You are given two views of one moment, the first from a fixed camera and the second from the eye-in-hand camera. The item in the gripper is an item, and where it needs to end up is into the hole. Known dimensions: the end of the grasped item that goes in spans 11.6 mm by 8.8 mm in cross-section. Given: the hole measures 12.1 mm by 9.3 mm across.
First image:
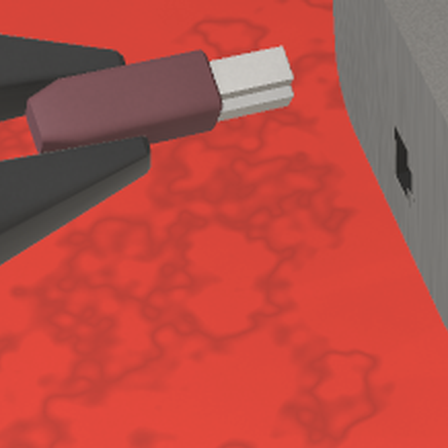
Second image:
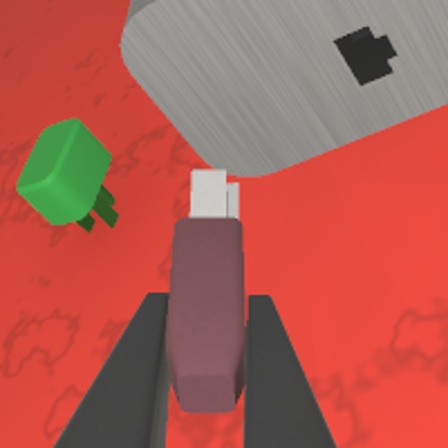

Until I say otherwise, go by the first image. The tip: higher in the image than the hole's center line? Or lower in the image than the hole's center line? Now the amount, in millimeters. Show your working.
Tip at (283, 73), hole at (401, 162)
Gap along the axis ≈ 11.5 mm
Pushed straight in, it lands at (340, 61)
Its miss has a component of 111.9 px toward the top of the picture
Scale that way ≈ 5.52 px/mm
Offset = 111.9 / 5.52 = 20.3 mm
So: Higher, 20.3 mm
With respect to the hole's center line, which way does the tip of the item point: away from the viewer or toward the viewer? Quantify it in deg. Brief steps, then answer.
If it were straight, the item would be seen about 80° from end-on
It's seen about 73° from end-on
Its rear end leans 80 - 73 = 7° toward the viewer, so its tip points away from the viewer
So: Away, 7 degrees
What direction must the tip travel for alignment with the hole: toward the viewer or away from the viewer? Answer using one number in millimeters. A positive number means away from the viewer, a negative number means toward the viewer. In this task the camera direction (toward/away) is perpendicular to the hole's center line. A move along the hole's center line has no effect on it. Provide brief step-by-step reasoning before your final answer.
The first image: tip at (283, 73), hole at (401, 162)
The second image: tip at (210, 192), hole at (364, 56)
Let g be the gap along the axis, d the offset away from the first image's camera, and s the offset downward in the first image
s ≈ -20.3 mm
In the first image it looks 18.3 mm out along the axis: 0.97 g + 0.22 d + 0.01 s = 18.3
In the second image it looks 21.1 mm out along the axis: 0.59 g + 0.7 d + 0.41 s = 21.1
Solving: g = 11.8 mm, d = 32.1 mm
So: -32.1
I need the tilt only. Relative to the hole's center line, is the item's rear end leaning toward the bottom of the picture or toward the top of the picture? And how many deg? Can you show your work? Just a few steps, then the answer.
Tip at (283, 73)
30 mm back along its center line: (132, 106)
If it were straight, that would be at (128, 106)
The difference has a component of 1.4 px toward the bottom of the picture
At about 5.54 px/mm, that's 1.4 / 5.54 = 0.3 mm
Its rear end leans asin(0.3 / 30) = 1° that way, so its tip points toward the top of the picture
So: Down, 1 degree
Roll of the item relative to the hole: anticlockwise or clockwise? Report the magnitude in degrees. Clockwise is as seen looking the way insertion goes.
Clockwise, 30 degrees
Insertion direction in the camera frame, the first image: [0.94, -0.27, 0.23]
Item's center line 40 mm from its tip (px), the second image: (207, 351)
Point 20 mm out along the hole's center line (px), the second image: (375, 127)
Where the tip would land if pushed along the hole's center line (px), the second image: (213, 152)
